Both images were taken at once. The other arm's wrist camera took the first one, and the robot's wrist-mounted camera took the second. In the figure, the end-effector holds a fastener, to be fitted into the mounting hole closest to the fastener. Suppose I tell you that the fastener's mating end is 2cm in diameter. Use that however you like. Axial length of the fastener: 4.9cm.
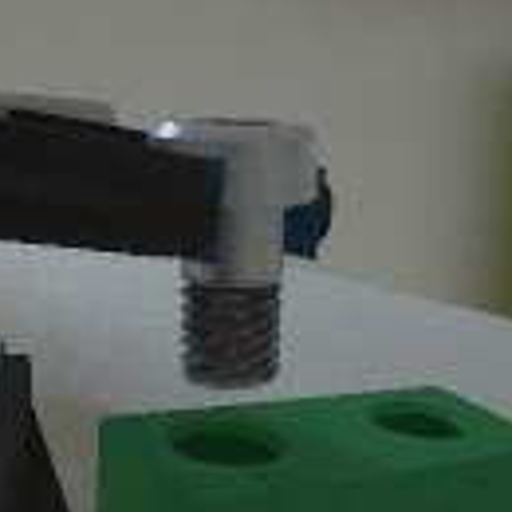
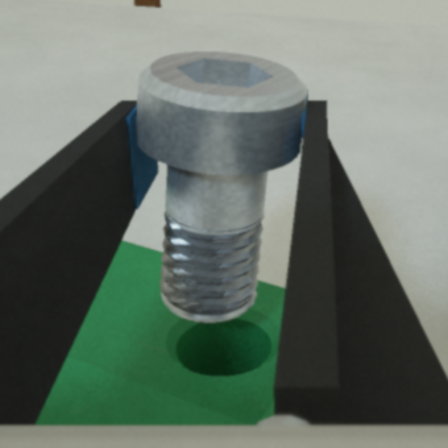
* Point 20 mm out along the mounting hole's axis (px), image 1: [234, 342]
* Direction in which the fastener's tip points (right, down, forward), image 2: [-0.12, 0.93, 0.36]
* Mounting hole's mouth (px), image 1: [225, 441]
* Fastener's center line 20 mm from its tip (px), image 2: [214, 210]
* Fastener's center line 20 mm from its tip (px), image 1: [231, 274]
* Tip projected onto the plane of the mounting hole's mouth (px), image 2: [208, 345]
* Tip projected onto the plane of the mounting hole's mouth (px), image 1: [224, 434]
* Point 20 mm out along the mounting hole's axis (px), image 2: [224, 258]
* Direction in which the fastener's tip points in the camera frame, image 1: [0.02, 0.94, 0.34]
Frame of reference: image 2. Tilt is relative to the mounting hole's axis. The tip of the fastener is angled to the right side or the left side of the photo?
It is angled to the left side.
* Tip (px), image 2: [208, 295]
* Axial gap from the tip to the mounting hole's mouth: 12 mm
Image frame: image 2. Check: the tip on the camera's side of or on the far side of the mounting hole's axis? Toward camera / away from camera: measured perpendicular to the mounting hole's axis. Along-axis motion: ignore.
Camera's side
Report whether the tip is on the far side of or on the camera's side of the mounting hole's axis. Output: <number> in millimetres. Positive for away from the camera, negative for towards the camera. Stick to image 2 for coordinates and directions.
-2
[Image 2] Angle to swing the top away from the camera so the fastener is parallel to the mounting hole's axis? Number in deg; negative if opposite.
1.2
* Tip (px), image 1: [229, 374]
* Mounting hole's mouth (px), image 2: [224, 338]
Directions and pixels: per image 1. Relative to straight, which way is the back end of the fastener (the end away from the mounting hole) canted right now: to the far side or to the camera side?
Camera side
